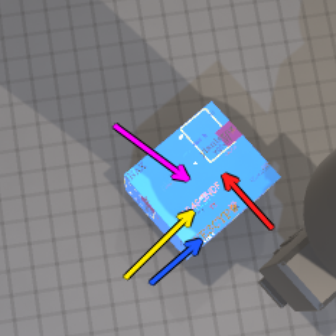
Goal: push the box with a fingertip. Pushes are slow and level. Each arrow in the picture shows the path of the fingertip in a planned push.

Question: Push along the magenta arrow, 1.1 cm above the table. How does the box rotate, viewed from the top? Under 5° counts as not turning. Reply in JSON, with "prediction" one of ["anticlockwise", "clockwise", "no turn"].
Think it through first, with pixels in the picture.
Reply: The push goes from (115, 126) to (186, 178).
In the picture, it goes mostly right.
The center of mass is at (198, 183). Projected to the push's height, it's at (197, 187).
The push's line passes through the center of mass.
Pushing right, through the center of mass, slides it with almost no turn.
Answer: {"prediction": "no turn"}
